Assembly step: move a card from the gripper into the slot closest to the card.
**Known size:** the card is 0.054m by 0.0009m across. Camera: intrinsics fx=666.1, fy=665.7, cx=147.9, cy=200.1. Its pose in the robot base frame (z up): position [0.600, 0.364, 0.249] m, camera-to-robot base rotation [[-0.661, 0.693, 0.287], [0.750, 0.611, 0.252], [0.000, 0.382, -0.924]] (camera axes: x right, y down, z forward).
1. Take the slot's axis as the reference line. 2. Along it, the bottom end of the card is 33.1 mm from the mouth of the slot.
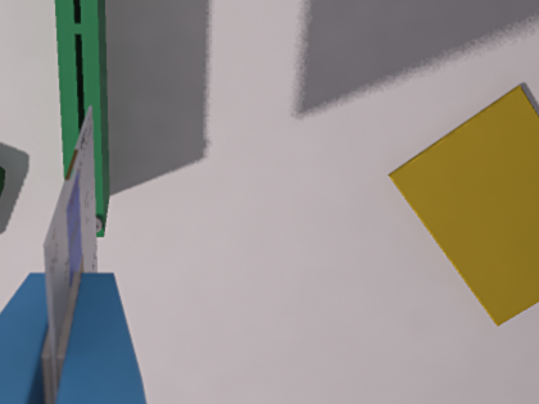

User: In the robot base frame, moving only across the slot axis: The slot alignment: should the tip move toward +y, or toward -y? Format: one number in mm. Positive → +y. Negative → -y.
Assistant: -14
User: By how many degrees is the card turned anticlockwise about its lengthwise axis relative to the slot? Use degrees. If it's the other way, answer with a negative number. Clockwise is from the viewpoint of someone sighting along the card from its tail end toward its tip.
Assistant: 0
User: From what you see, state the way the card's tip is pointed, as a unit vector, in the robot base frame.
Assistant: [0.00, 0.00, -1.00]
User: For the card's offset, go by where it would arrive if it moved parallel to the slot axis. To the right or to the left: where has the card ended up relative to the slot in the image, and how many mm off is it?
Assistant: To the right, 10 mm
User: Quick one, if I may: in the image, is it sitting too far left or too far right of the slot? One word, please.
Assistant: right
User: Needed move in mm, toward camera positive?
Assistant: 12 mm
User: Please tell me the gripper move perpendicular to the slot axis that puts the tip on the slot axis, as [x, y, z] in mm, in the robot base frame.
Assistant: [-6.3, -13.7, 0.0]
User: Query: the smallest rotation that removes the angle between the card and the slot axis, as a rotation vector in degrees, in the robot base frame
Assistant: [0, 0, 0]
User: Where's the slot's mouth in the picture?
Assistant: (81, 119)
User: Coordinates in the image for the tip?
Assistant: (93, 197)
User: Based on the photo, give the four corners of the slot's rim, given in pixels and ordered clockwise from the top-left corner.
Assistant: (74, 34), (81, 34), (87, 197), (81, 197)
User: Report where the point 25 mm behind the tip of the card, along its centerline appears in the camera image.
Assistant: (86, 234)
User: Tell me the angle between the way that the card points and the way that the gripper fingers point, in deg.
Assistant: 0
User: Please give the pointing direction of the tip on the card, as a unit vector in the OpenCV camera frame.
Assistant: [0.00, -0.38, 0.92]
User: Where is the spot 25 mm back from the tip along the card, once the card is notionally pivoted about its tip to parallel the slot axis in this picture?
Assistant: (86, 234)
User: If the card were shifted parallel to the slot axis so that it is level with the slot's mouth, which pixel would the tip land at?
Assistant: (101, 159)
